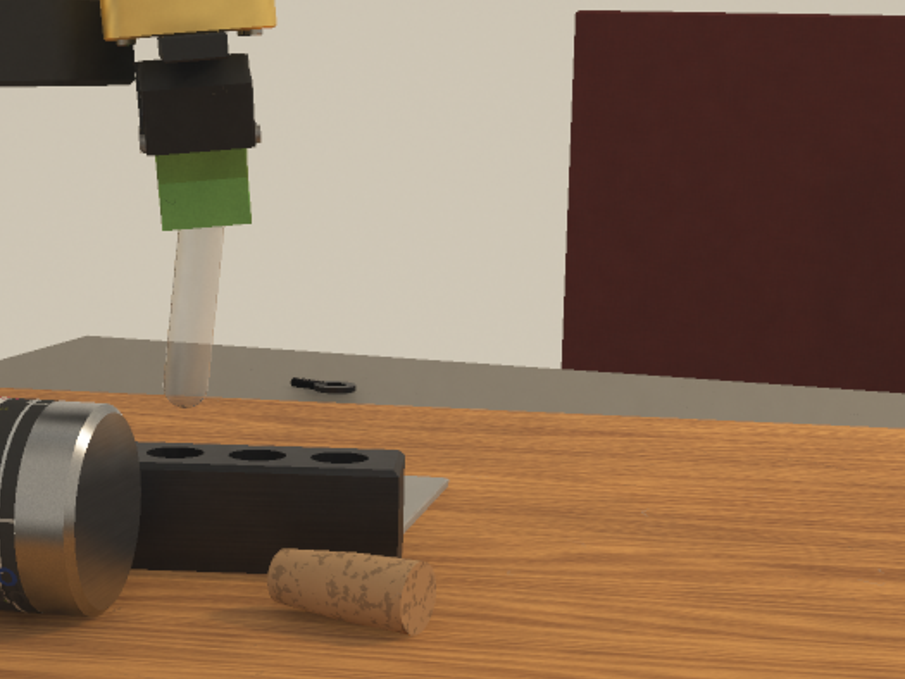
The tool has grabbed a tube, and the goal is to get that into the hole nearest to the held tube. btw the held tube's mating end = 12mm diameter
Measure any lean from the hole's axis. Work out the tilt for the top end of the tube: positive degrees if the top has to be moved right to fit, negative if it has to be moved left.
-5.6°
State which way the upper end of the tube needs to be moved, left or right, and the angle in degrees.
Left, 5.6 degrees
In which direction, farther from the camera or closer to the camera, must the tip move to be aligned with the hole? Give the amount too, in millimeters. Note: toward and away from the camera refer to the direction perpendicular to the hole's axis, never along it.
Can't tell exactly from this view: somewhere between 3.0 mm closer and 8.0 mm farther. I'd look again from closer, or from another side.
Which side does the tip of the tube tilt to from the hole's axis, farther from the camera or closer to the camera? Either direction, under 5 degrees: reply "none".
none
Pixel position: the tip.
(183, 407)
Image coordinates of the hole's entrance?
(175, 452)
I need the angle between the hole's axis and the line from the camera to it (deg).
78.8 degrees
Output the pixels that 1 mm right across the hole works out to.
3.7
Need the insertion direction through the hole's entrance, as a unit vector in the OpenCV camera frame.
[-0.02, 0.97, 0.22]
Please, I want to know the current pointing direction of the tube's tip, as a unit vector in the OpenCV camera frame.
[-0.12, 0.96, 0.25]
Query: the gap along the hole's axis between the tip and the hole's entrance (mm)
13.3 mm
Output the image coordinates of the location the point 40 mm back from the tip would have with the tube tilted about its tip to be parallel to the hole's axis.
(183, 258)
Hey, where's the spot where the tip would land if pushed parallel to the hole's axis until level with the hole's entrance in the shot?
(183, 455)
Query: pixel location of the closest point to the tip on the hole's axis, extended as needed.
(175, 404)
